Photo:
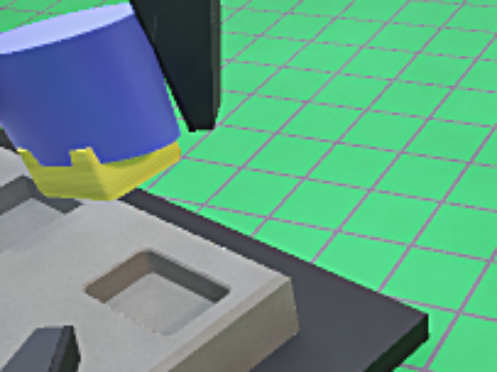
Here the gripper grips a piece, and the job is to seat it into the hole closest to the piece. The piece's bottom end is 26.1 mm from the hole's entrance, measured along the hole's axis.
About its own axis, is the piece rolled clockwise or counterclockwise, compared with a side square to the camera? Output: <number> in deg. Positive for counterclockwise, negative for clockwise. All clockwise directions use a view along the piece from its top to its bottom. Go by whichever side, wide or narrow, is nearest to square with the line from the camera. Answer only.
+26.7
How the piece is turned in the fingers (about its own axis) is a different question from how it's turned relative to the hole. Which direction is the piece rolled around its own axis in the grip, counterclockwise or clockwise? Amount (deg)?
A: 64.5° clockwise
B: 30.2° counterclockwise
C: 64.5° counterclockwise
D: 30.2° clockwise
D
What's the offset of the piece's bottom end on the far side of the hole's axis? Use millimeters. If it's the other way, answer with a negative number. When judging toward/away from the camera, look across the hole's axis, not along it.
+1.2
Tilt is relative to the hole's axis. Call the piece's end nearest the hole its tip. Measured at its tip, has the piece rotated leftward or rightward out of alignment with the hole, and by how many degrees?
Rightward, 8.9°
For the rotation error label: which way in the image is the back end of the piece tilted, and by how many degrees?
Left, 8.9°
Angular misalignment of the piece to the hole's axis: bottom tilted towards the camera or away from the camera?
towards
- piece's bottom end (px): (111, 177)
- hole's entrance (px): (155, 288)
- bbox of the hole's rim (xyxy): [79, 246, 232, 336]
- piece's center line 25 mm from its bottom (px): (47, 46)
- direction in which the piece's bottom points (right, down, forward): [0.32, 0.80, 0.50]
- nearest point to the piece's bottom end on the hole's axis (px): (122, 177)
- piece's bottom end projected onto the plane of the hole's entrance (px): (144, 288)
